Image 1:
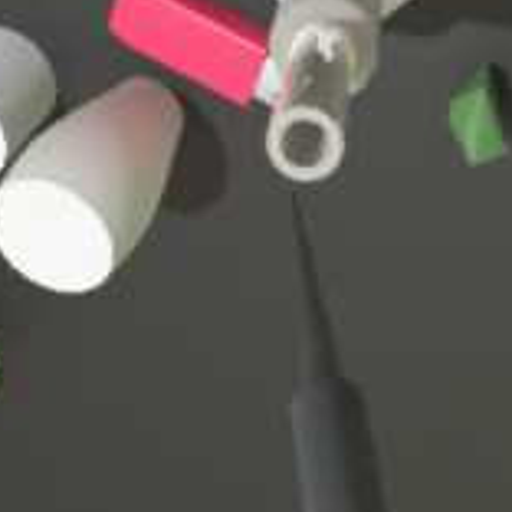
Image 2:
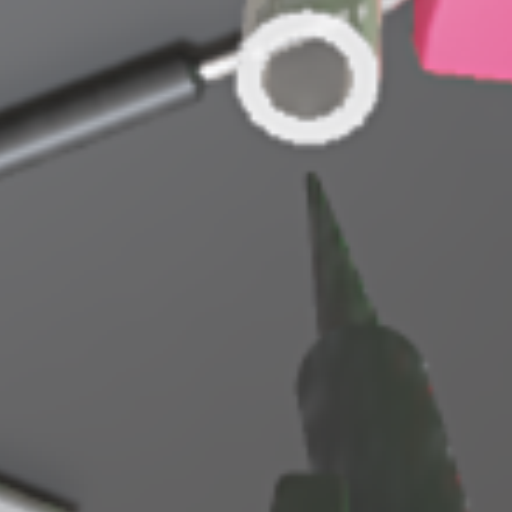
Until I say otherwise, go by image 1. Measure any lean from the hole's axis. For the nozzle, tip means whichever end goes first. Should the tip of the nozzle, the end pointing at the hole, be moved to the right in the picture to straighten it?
Yes
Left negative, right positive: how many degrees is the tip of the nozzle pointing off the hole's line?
-10°
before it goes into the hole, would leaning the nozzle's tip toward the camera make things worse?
yes
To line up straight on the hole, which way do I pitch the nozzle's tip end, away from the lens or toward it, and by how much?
Away from the lens, 5°
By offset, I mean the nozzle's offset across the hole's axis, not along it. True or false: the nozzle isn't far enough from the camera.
False
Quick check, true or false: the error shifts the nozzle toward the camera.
False
